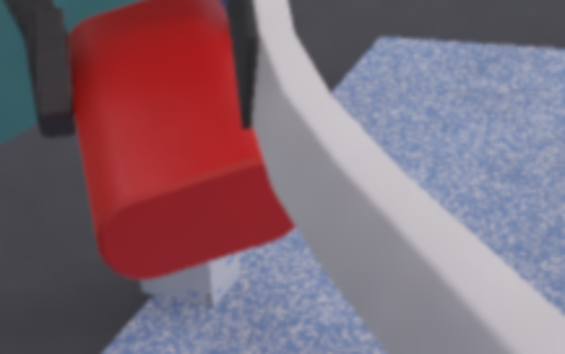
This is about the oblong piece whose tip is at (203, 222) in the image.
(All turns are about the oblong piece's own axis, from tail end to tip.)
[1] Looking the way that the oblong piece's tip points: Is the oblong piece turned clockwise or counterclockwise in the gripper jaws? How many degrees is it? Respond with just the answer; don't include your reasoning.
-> 11.7° clockwise
